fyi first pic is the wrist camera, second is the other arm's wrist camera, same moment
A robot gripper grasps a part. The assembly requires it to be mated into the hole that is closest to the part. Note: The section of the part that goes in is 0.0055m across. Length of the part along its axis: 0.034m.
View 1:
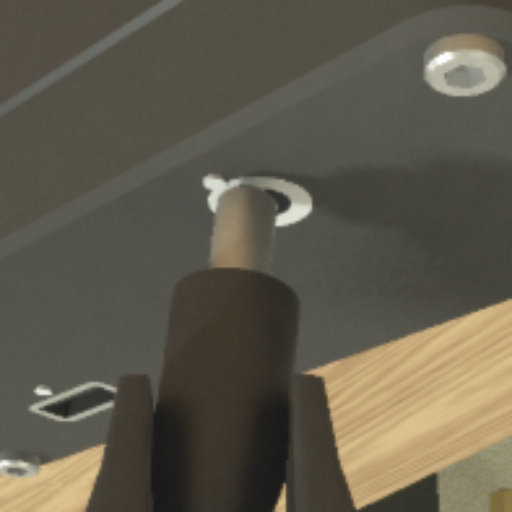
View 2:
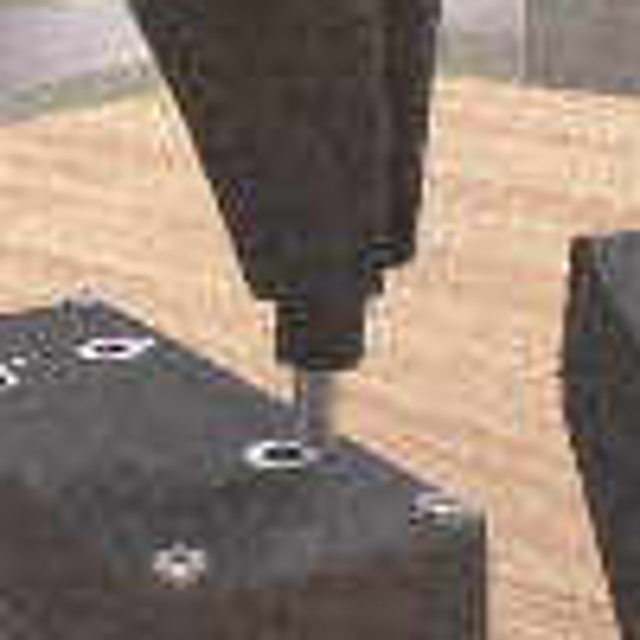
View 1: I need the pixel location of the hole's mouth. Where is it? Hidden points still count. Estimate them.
(260, 202)
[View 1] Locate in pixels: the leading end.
(248, 196)
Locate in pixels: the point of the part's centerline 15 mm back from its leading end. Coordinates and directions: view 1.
(231, 342)
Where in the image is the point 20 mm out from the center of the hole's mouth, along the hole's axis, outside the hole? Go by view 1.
(253, 405)
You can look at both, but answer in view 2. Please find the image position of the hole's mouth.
(283, 453)
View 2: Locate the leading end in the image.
(311, 443)
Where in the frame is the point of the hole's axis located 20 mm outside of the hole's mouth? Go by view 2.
(277, 301)
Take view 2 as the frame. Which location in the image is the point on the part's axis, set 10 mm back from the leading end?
(317, 367)
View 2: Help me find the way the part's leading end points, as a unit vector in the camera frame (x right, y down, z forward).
[-0.03, 0.97, 0.25]
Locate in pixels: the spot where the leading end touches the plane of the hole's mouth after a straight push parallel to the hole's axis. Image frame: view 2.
(312, 453)
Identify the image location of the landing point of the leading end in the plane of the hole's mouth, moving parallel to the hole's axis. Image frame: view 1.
(248, 184)
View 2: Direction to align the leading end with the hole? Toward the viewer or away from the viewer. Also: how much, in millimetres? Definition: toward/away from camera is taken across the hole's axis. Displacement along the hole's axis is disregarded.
0.1 mm away
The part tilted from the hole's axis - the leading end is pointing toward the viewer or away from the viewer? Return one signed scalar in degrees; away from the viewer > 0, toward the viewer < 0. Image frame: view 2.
-2
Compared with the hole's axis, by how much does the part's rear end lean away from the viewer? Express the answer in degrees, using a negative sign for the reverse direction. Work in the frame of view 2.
2
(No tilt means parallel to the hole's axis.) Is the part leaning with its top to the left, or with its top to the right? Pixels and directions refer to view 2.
Top to the right
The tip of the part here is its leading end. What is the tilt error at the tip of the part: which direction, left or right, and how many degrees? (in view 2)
Left, 6°
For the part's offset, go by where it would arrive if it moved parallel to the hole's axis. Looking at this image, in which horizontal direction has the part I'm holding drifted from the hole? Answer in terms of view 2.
To the right.
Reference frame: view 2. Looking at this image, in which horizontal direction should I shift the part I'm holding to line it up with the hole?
To the left.
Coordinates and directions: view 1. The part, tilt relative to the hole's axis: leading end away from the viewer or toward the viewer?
Away
